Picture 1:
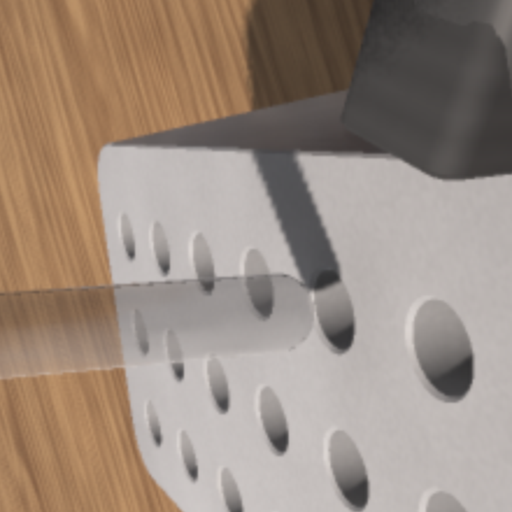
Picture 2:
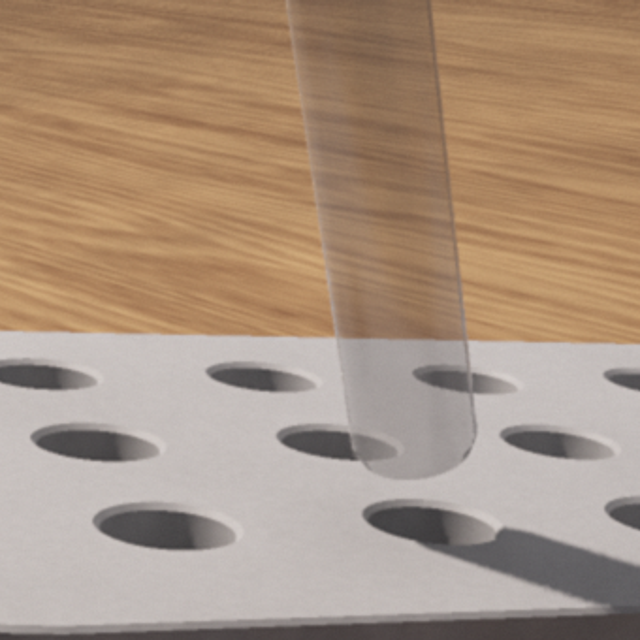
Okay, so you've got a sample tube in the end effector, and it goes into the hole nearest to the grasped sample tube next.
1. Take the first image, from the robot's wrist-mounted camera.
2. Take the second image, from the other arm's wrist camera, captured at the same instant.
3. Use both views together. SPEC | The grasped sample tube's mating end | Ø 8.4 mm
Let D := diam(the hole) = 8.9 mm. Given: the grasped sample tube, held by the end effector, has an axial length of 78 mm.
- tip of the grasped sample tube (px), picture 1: [286, 312]
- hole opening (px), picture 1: [330, 310]
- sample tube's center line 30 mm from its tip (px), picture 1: [29, 333]
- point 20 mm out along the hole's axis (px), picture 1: [142, 348]
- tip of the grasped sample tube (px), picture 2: [416, 448]
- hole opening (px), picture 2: [433, 521]
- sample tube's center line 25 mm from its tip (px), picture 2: [370, 96]
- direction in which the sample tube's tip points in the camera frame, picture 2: [0.10, 0.81, 0.58]
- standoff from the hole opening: 5.6 mm
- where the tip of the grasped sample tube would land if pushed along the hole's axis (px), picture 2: [406, 528]
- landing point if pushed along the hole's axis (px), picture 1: [341, 301]
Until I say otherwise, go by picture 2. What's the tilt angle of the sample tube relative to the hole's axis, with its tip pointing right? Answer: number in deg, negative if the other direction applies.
12
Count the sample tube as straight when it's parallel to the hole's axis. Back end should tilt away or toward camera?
away
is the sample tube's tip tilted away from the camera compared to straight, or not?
yes
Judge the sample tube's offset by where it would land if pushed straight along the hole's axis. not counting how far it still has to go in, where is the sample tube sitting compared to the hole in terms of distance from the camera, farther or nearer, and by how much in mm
nearer, 2.4 mm
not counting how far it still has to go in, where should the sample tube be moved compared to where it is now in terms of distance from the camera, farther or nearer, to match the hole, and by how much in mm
farther, 2.4 mm
